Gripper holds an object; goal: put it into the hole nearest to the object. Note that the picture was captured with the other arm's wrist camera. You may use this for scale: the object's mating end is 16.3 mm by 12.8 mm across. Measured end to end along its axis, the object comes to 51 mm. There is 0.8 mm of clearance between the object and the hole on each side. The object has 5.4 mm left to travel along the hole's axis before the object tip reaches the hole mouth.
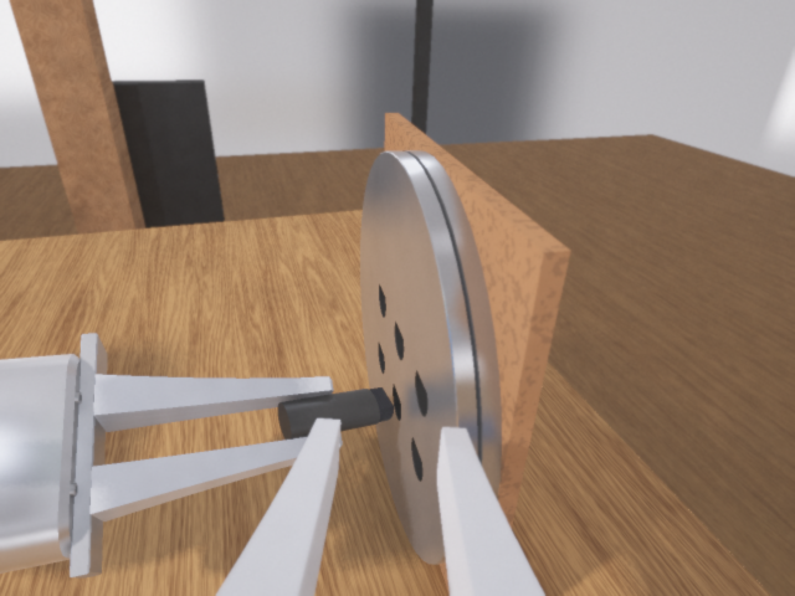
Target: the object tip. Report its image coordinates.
(386, 403)
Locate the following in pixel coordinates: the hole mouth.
(396, 401)
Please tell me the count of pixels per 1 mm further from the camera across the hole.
0.4
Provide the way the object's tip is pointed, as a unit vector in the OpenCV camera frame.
[0.86, -0.06, 0.50]
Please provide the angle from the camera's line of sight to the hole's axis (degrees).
79 degrees
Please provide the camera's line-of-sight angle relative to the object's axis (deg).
62 degrees
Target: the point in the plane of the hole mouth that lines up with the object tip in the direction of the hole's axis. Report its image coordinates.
(396, 401)
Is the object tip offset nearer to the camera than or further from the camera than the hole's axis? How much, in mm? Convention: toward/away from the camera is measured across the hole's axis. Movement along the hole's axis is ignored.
Hard to tell from this view: somewhere between 7.0 mm nearer and 7.0 mm further. I'd look again from closer, or from another side.
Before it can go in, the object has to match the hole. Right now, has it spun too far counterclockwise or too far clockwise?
clockwise
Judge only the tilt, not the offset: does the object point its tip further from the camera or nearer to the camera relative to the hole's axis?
Further
